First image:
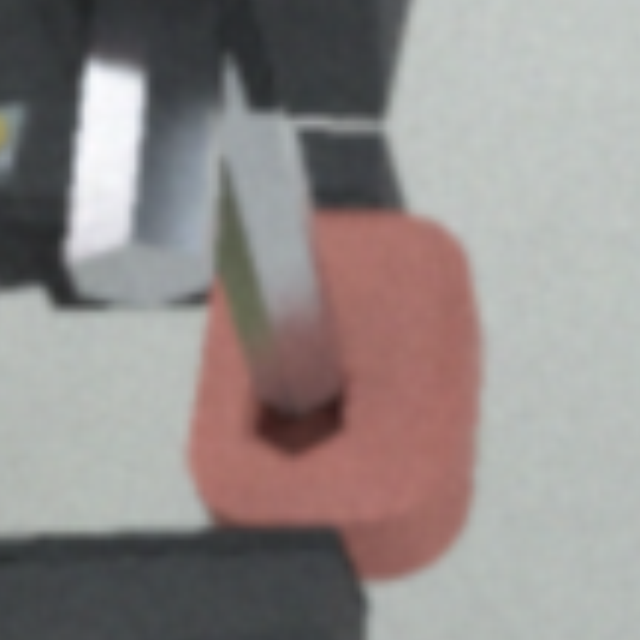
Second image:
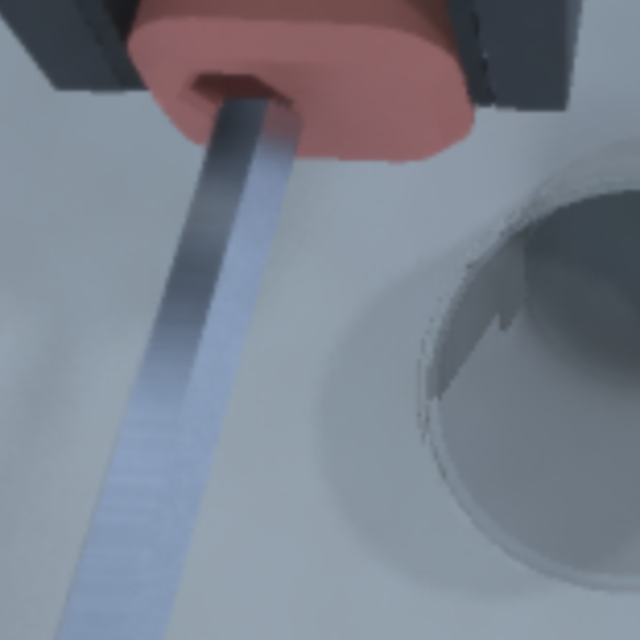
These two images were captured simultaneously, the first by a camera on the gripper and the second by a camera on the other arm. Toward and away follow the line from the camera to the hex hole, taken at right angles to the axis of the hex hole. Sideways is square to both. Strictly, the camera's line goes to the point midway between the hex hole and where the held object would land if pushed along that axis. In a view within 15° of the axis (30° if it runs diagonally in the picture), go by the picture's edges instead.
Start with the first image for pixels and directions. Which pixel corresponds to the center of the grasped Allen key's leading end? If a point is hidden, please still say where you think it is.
(300, 372)

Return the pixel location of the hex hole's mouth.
(299, 407)

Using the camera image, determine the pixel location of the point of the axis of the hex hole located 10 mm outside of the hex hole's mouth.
(281, 354)

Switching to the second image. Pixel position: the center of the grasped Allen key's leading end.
(260, 112)

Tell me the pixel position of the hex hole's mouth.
(235, 99)

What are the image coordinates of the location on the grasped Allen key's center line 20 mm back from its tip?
(197, 331)

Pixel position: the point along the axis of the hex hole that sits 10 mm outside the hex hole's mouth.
(207, 201)

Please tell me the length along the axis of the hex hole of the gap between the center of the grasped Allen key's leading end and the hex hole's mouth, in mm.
1.3

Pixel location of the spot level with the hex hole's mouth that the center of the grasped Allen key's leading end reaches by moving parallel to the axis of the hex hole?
(263, 100)

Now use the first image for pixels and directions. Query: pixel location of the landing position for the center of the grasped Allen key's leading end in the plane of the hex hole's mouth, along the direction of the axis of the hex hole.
(302, 379)

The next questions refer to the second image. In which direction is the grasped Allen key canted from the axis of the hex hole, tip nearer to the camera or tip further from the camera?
Nearer

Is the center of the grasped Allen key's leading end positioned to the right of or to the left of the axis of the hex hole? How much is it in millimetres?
2.4 mm right

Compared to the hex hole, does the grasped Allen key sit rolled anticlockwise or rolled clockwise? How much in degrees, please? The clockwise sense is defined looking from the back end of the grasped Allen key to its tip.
4 degrees anticlockwise

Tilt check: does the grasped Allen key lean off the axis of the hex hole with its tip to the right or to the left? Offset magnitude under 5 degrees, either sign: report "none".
none

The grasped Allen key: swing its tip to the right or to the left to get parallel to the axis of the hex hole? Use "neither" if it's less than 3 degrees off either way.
neither
